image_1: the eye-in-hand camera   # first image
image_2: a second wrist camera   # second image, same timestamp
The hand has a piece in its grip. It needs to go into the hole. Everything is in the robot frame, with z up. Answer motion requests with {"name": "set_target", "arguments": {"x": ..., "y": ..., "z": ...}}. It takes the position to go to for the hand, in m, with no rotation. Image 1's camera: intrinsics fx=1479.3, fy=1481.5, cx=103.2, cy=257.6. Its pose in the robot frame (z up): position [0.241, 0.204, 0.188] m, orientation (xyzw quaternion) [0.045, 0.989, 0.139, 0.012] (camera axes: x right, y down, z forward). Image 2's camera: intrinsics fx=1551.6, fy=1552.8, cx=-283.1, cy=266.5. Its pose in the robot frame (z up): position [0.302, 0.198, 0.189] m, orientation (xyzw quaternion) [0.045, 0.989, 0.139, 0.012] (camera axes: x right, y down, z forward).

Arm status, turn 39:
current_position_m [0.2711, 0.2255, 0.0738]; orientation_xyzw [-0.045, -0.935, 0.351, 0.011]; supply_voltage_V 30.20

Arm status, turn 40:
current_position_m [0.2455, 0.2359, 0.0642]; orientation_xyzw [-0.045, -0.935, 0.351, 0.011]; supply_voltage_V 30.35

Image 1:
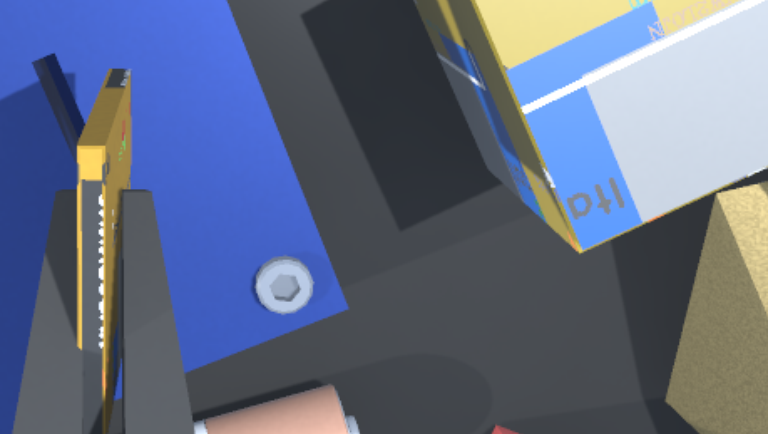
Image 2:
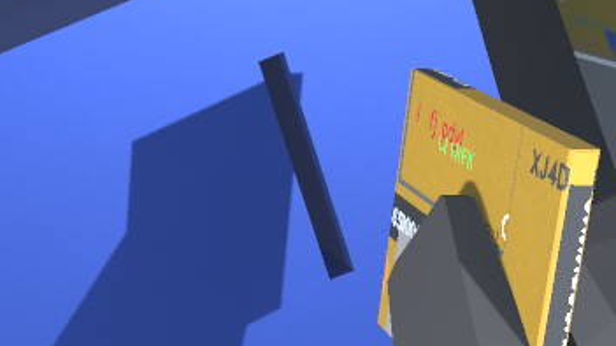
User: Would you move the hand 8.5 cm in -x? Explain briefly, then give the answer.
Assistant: Now at [0.2455, 0.2359, 0.0642]
Move by [-0.0850, 0.0000, 0.0000]
x: 0.2455 - 0.0850 = 0.1605
y: 0.2359 + 0.0000 = 0.2359
z: 0.0642 + 0.0000 = 0.0642
=> {"name": "set_target", "arguments": {"x": 0.1605, "y": 0.2359, "z": 0.0642}}

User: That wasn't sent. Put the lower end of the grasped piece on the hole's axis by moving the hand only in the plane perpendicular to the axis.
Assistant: {"name": "set_target", "arguments": {"x": 0.2488, "y": 0.2362, "z": 0.0642}}
